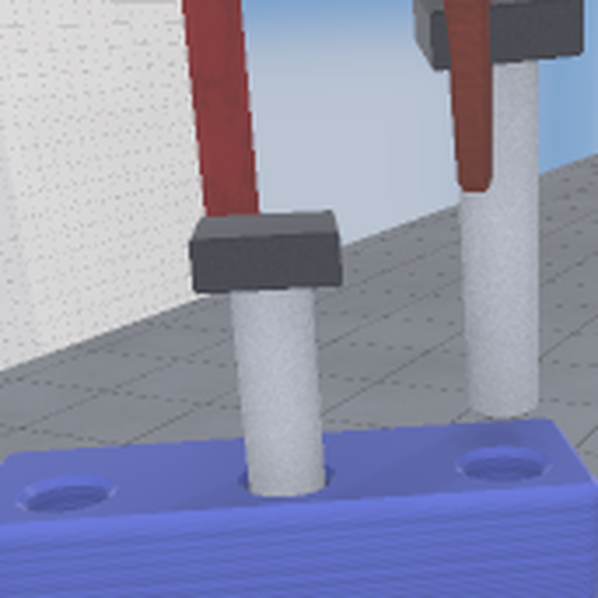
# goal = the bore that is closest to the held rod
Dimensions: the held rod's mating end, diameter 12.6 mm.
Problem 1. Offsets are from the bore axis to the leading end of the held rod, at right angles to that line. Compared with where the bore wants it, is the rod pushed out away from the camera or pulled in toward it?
Pushed out
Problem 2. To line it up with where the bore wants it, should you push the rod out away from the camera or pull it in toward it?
Pull in
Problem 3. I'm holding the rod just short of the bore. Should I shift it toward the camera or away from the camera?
I should shift it toward the camera.
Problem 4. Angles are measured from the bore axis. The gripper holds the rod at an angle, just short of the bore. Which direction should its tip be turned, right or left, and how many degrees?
Left, 2 degrees
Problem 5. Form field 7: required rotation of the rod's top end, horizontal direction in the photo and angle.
Right, 2°
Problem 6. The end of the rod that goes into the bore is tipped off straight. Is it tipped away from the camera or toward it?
away
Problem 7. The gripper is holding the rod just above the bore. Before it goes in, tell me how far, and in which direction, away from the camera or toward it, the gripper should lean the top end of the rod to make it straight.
10 degrees, away from the camera
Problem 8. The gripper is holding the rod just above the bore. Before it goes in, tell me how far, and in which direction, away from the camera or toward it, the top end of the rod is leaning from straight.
10 degrees, toward the camera
